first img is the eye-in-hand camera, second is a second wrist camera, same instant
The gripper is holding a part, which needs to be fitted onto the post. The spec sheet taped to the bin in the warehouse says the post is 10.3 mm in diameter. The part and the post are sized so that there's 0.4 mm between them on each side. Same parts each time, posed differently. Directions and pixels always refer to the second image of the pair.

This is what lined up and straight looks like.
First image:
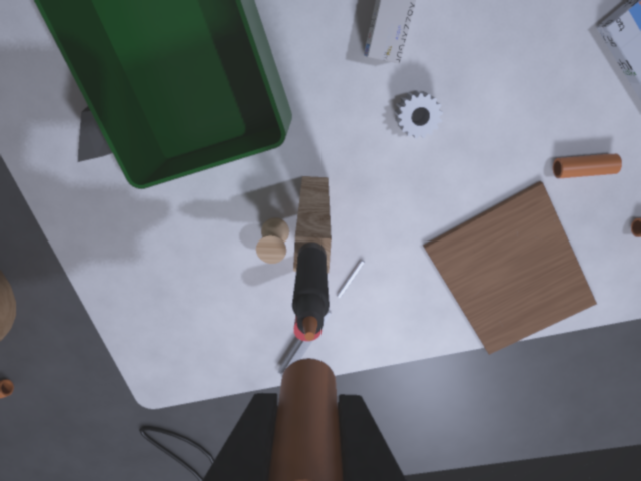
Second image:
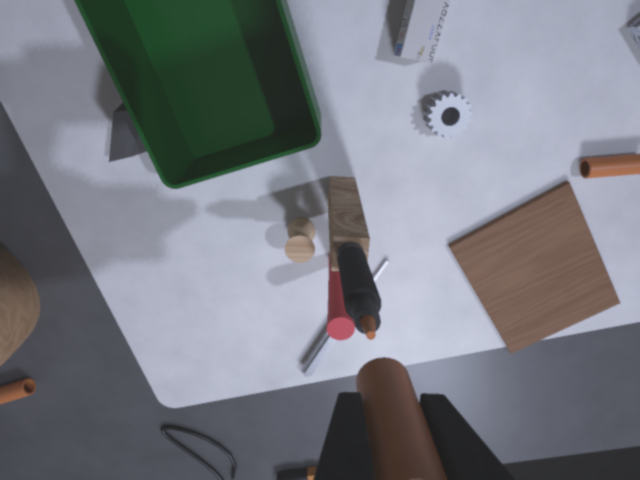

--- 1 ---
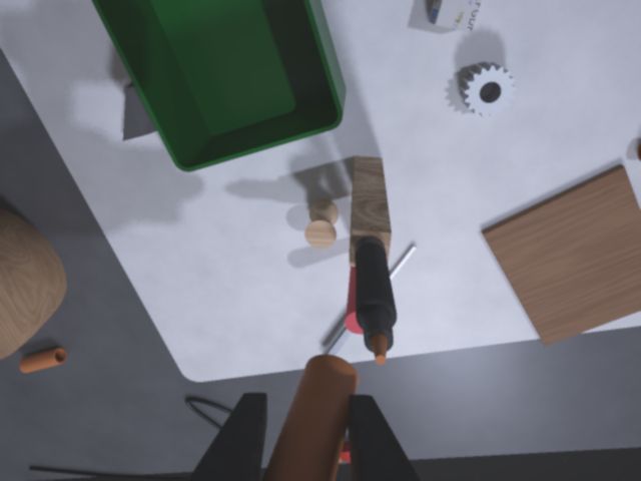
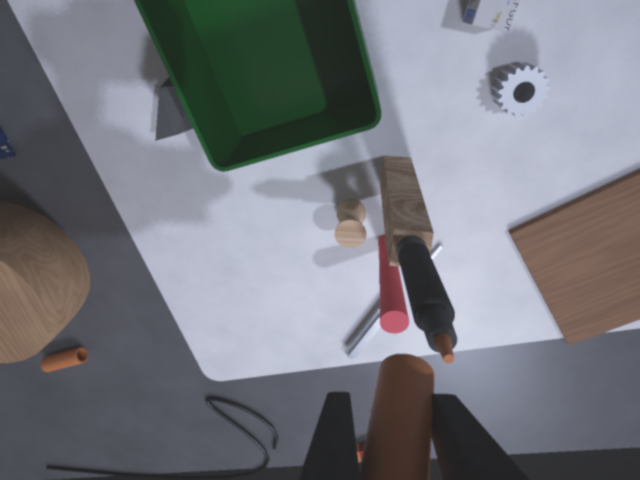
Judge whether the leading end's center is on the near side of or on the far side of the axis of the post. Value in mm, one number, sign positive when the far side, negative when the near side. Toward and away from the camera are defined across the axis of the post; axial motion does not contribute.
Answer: -7

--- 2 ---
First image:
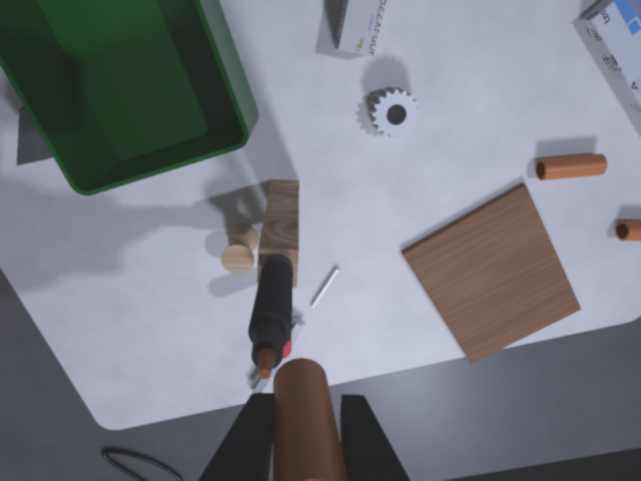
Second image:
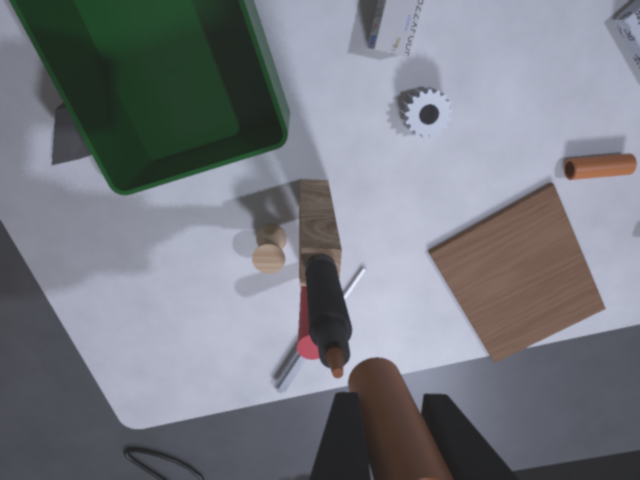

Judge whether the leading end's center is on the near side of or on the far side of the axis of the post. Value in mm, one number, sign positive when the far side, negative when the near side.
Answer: 3
